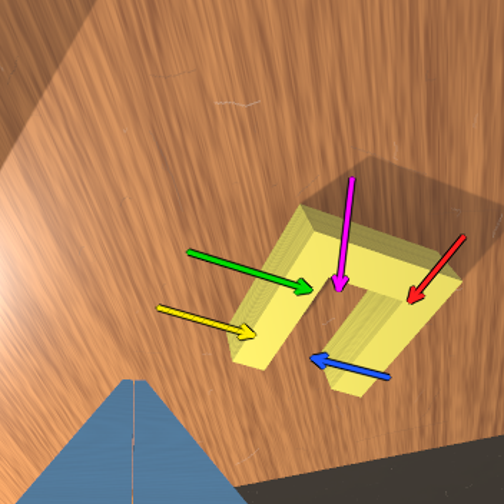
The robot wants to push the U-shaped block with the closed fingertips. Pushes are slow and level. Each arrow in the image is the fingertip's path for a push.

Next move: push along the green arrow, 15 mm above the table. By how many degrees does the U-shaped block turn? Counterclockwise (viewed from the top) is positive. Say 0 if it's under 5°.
0
